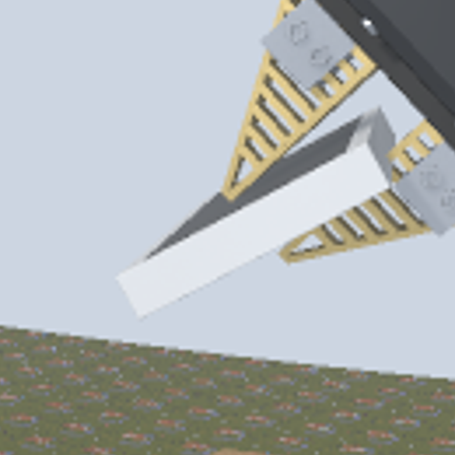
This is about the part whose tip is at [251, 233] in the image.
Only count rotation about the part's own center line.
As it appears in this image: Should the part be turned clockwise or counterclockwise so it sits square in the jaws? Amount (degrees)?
counterclockwise, 14°

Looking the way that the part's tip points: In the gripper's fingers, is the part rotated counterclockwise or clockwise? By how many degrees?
counterclockwise, 14°

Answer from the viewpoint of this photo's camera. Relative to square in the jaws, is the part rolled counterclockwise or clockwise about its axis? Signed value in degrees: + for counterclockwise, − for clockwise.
-14
